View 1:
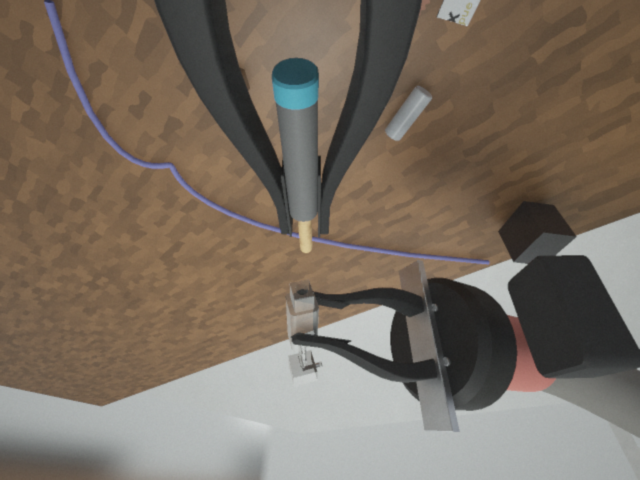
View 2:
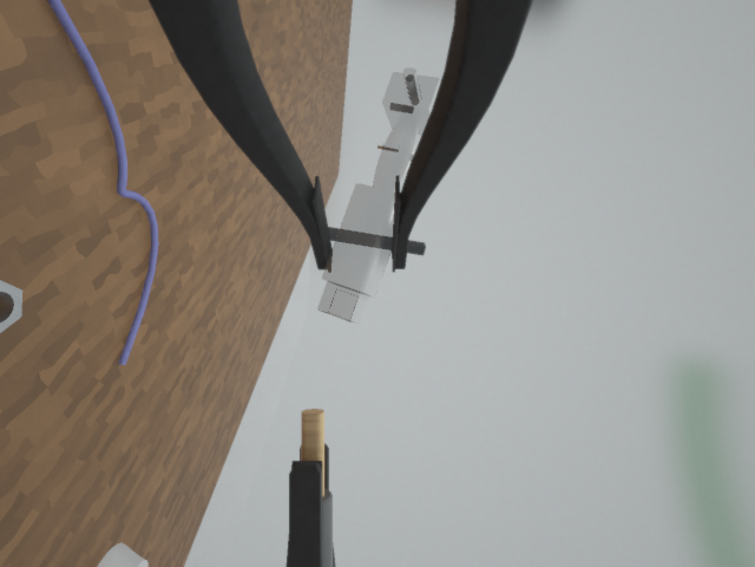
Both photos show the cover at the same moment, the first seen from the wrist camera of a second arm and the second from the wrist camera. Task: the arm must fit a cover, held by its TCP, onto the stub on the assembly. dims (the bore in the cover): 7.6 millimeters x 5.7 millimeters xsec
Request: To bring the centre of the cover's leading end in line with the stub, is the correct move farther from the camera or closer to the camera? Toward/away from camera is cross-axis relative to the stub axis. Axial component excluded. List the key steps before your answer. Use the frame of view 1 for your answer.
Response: View 1: leading end at (301, 289), stub at (306, 245)
View 2: leading end at (338, 317), stub at (312, 411)
Let g be the gap along the axis, d the offset away from view 1's camera, and s the offset to the right in view 1
s ≈ -3.8 mm
In view 1 it looks 21.4 mm out along the axis: 0.52 g - 0.85 d - 0.02 s = 21.4
In view 2 it looks 28.0 mm out along the axis: 0.96 g + 0.08 d - 0.28 s = 28.0
Solving: g = 28.7 mm, d = -7.5 mm
Final answer: farther
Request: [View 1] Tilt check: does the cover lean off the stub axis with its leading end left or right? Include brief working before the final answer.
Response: Leading end at (301, 289)
50 mm back along its center line: (302, 346)
If it were straight, that would be at (305, 320)
The difference has a component of 5.0 px left
At about 1.62 px/mm, that's 5.0 / 1.62 = 3.1 mm
Its tail end leans asin(3.1 / 50) = 4° that way, so its leading end points right
Final answer: right
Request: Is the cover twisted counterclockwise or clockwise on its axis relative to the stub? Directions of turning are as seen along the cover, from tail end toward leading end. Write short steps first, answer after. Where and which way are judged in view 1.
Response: Across its leading end, its midline runs from (291, 291) to (311, 287)
Matched to the stub, that would run from (291, 289) to (312, 289)
So it's rolled about 16° clockwise
Final answer: clockwise
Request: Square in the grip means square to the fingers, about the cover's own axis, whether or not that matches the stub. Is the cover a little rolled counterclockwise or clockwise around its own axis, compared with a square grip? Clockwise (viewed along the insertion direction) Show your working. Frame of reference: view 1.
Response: Across its leading end, its midline runs from (291, 291) to (311, 287)
Square in the fingers, that would run from (291, 289) to (312, 289)
So it's rolled about 16° clockwise
Final answer: clockwise
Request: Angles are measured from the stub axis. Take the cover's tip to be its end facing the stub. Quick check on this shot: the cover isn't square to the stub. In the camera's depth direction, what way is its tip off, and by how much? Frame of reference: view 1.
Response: Away from the camera, 19°
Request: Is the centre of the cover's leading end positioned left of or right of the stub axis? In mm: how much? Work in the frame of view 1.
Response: left, 3.8 mm
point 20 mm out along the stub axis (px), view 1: (307, 267)
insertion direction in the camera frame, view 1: [0.00, -0.53, -0.85]
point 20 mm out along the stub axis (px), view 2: (313, 345)
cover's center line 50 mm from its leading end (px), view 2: (390, 172)
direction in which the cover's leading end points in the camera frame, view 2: [-0.33, 0.94, -0.07]
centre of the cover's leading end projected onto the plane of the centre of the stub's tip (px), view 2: (338, 408)
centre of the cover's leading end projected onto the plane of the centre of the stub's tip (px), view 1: (298, 261)
